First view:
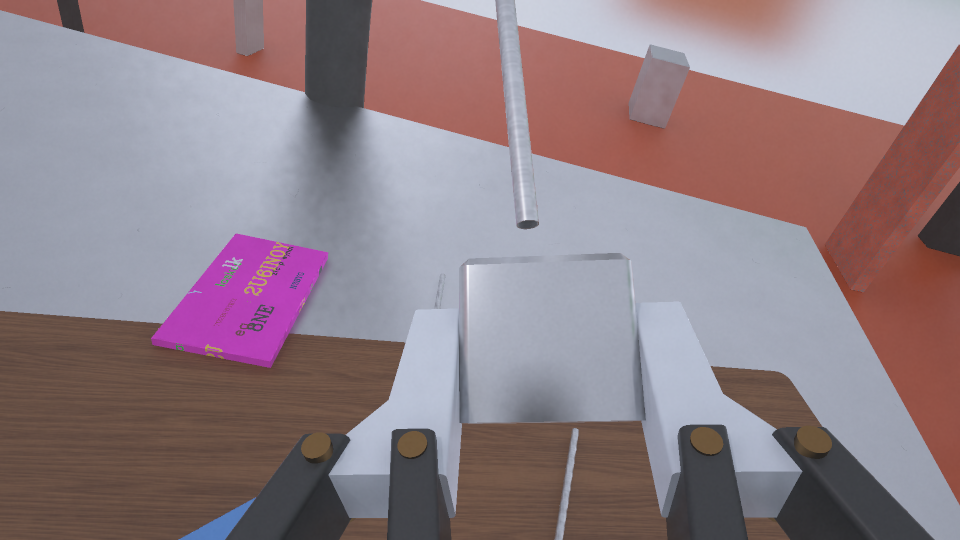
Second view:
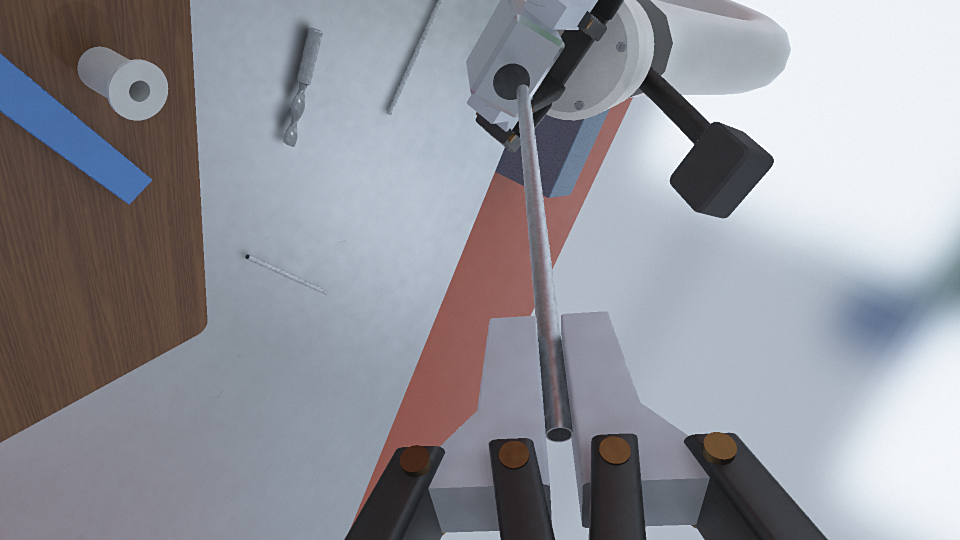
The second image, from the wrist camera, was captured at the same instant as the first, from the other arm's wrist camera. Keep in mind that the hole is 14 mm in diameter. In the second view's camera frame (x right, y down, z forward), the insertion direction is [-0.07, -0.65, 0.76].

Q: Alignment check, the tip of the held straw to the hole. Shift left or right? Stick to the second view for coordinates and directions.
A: Left

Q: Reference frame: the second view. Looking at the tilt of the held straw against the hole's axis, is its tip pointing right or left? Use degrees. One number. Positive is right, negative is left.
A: 5

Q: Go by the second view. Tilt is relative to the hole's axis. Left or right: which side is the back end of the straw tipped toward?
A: Left
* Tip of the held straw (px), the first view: [527, 224]
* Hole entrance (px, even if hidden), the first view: [521, 268]
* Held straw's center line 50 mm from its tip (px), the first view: [508, 33]
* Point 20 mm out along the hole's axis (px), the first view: [518, 180]
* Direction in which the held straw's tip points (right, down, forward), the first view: [0.06, 0.94, -0.34]
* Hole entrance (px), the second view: [511, 82]
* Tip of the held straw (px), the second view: [522, 91]
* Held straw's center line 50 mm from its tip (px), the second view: [530, 162]
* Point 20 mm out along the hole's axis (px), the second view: [518, 104]
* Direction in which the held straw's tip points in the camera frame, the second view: [0.01, -0.66, 0.75]
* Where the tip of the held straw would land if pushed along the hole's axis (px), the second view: [519, 81]
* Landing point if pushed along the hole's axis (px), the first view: [529, 265]
